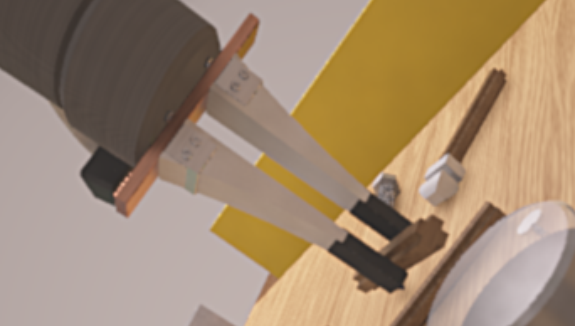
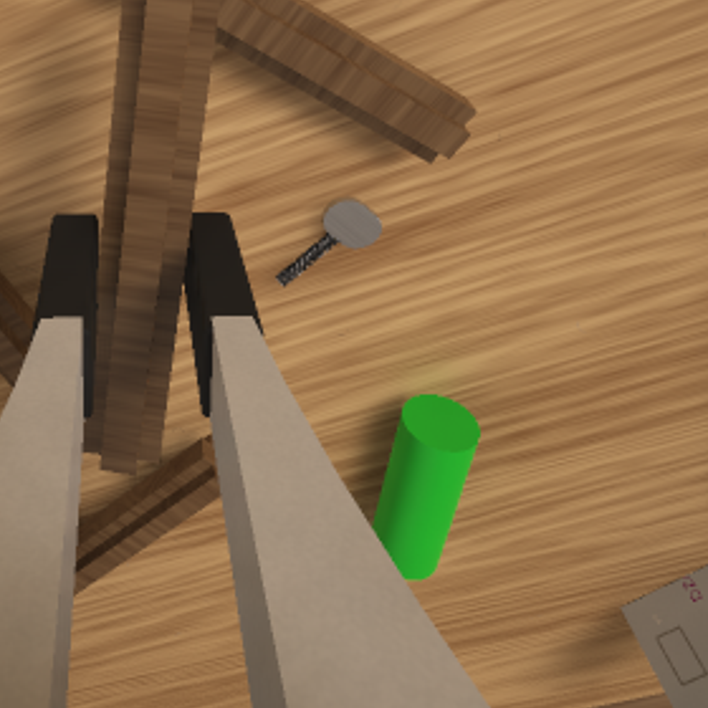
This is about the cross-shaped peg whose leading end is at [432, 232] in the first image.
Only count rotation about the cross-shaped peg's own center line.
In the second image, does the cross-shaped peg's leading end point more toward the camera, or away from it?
away
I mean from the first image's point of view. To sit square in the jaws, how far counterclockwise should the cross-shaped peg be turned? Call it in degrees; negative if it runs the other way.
-7
